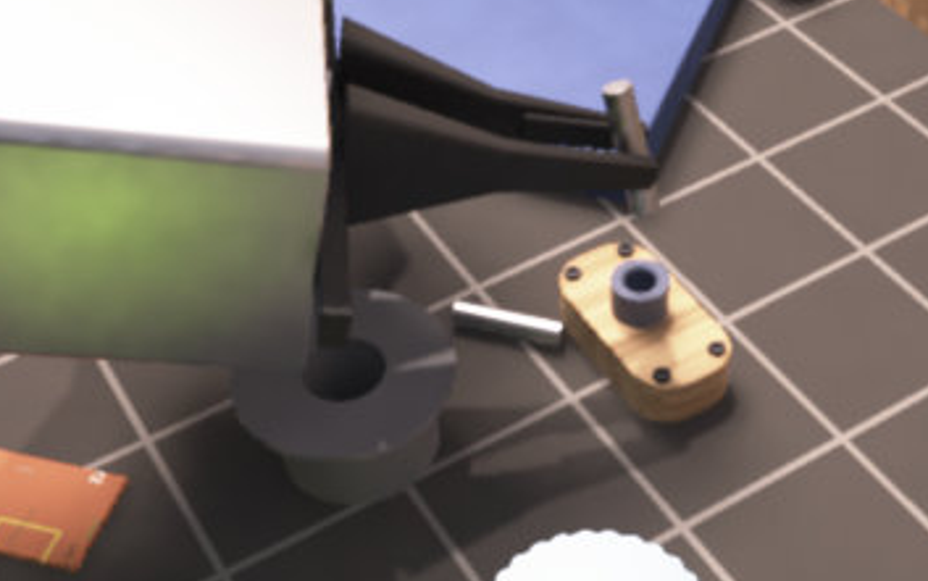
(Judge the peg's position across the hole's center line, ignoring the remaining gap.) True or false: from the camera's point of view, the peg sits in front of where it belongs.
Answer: True
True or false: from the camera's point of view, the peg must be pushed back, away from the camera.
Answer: True
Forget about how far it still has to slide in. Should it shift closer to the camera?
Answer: No
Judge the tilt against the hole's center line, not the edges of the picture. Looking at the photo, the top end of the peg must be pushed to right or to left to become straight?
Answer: right
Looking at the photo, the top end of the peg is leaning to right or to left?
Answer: left
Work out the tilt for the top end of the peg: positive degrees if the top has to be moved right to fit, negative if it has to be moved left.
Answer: +13°
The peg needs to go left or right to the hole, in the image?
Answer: Left
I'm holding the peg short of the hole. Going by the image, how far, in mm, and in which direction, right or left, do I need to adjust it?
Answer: 1.0 mm, left
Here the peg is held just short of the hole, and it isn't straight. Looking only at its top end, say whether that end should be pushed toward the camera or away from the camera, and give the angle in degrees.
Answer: Toward the camera, 17°
